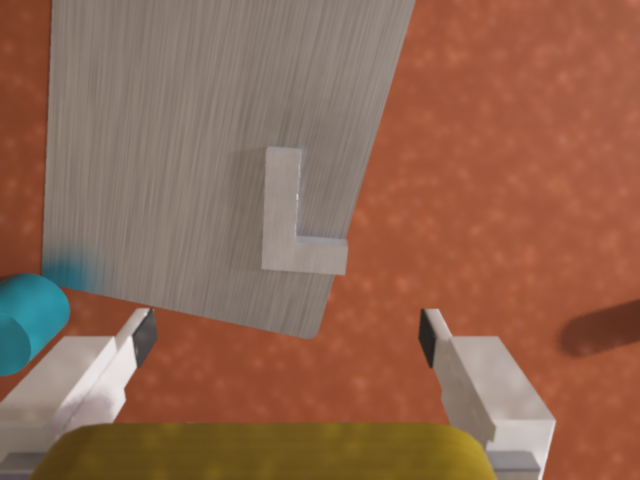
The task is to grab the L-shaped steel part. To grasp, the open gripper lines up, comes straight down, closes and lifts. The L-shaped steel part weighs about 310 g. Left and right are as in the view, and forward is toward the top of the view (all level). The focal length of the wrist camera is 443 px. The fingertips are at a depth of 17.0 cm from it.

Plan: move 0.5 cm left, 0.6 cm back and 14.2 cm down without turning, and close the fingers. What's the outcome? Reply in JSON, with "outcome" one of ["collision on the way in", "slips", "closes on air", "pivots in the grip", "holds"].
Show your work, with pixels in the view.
Open fingertips: (219, 222) and (366, 222)
Their height above the table: 1.7 cm
Way in: clear.
Between the pads: nothing. They close 0.3 cm short of it.
Answer: {"outcome": "closes on air"}
